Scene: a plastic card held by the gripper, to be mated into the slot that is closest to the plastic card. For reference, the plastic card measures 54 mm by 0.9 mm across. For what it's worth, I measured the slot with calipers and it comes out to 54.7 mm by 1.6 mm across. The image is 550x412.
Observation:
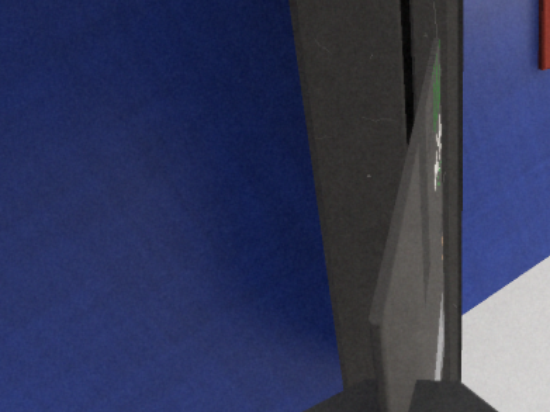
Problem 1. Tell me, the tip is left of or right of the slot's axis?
Right

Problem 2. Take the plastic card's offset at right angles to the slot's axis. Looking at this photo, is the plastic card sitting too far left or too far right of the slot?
It's sitting too far right.

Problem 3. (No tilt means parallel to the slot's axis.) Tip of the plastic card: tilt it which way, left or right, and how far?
2° to the left

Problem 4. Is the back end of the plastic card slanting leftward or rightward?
It slants leftward.

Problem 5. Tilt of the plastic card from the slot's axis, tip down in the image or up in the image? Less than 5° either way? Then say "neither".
neither

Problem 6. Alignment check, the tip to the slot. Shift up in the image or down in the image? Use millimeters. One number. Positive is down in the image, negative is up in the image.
-14

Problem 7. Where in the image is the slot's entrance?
x=409, y=114

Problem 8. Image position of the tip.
x=440, y=213

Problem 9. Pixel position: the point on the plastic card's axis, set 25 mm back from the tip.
x=433, y=276

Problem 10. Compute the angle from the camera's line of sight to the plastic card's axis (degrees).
22

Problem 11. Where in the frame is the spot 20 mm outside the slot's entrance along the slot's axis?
x=403, y=144

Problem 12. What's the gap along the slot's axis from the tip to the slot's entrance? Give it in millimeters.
Unclear from nearly end-on: about 7 to 22 mm. A look from the side would settle it.

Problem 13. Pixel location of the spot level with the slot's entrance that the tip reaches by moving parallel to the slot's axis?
x=440, y=196

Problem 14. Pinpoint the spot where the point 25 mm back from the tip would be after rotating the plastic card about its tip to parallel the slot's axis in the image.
x=437, y=268
